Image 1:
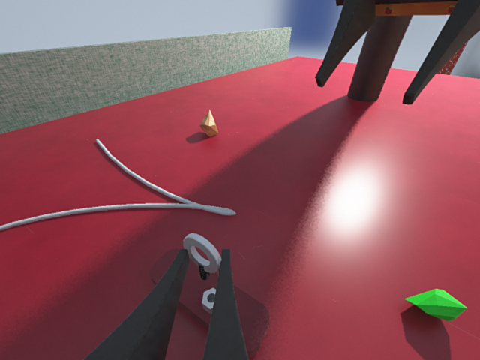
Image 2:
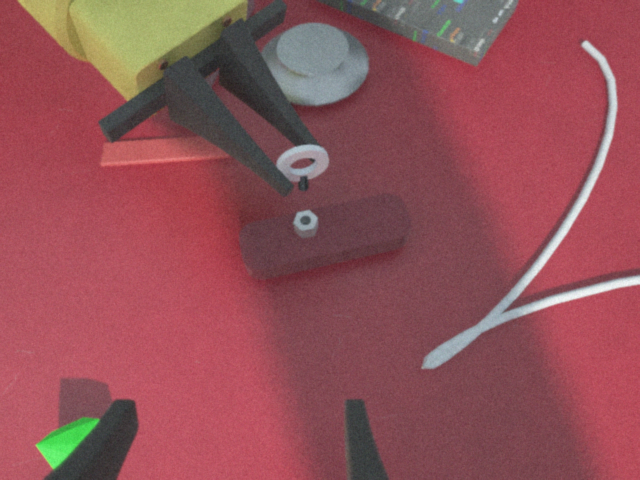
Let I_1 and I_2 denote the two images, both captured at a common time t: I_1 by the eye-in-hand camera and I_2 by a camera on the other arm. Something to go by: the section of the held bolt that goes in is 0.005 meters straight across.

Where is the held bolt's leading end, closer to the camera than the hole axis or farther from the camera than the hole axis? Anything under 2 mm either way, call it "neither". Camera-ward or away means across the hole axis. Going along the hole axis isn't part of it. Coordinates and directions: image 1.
neither
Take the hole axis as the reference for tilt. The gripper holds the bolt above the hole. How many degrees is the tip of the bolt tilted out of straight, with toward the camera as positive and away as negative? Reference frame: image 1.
+3°
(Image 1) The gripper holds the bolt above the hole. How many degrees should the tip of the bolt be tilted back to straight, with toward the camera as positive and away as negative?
-3°
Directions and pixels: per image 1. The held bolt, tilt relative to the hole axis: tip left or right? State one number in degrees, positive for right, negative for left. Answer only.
-1
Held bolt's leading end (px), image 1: (205, 275)
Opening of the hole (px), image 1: (211, 297)
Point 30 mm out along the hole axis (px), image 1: (207, 272)
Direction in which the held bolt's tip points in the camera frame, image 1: [-0.01, 0.82, 0.57]
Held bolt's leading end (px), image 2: (303, 187)
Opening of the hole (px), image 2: (305, 220)
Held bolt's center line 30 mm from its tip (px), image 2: (302, 148)
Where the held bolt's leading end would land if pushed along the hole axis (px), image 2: (306, 217)
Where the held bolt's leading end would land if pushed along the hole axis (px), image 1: (209, 299)
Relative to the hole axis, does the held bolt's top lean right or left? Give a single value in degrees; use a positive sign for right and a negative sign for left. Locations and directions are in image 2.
2
